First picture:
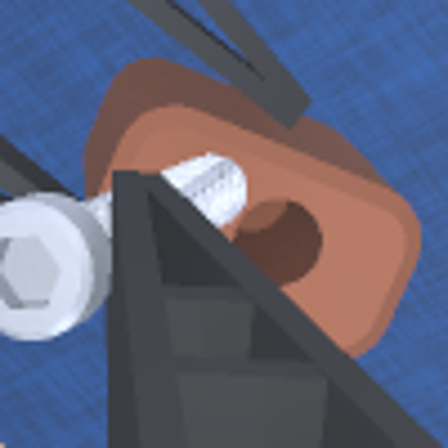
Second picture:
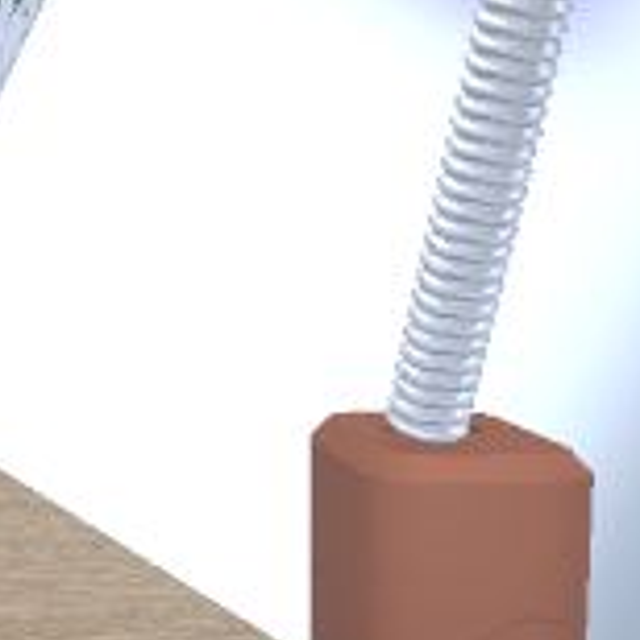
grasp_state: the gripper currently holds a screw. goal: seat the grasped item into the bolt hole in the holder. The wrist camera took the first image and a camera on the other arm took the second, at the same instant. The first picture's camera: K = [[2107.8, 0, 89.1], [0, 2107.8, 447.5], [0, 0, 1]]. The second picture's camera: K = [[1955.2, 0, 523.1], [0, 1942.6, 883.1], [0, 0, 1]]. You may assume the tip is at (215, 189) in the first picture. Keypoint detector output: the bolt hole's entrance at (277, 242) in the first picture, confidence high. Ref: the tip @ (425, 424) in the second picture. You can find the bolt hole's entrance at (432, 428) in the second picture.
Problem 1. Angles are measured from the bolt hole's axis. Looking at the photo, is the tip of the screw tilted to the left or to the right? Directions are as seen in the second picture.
To the left.
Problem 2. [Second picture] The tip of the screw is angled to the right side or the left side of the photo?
It is angled to the left side.
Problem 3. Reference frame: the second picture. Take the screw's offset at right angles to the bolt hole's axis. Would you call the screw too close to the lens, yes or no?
Yes
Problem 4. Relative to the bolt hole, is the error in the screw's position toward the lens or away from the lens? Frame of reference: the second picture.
Toward the lens
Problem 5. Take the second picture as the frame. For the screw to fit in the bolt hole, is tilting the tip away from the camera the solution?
No
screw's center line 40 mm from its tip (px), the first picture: (39, 265)
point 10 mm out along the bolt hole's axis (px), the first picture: (290, 265)
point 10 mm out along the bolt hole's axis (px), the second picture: (435, 284)
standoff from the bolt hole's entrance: 1.1 mm
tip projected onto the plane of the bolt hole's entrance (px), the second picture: (425, 441)
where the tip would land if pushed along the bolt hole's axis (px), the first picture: (214, 187)
